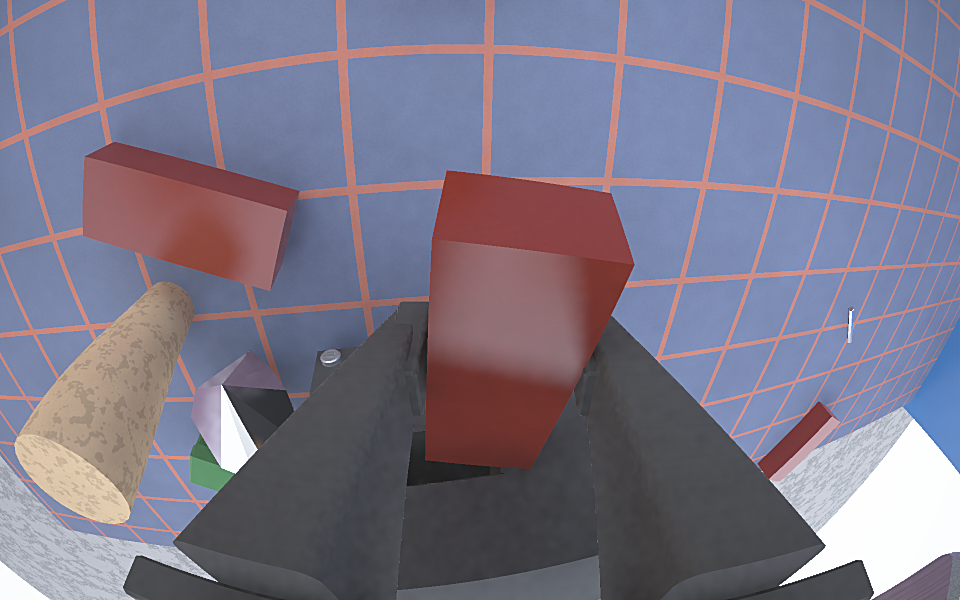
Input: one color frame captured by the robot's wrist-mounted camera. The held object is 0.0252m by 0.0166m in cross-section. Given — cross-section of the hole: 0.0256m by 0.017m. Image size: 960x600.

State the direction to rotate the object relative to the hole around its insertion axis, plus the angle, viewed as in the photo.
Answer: counterclockwise, 12°
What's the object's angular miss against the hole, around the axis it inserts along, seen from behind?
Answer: 12 degrees clockwise
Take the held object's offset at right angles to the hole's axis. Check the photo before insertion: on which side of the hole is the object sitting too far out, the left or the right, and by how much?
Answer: The right, 9.3 mm
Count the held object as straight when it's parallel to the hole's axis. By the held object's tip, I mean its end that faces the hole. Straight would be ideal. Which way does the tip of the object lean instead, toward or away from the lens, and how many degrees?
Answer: Away from the lens, 14°
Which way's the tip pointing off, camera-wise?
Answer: Away from the camera.
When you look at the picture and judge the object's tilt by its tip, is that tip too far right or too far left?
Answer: The tip is too far left.
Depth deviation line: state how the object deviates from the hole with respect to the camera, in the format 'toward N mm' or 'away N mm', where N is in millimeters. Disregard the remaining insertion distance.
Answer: away 1.1 mm
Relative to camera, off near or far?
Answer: Far
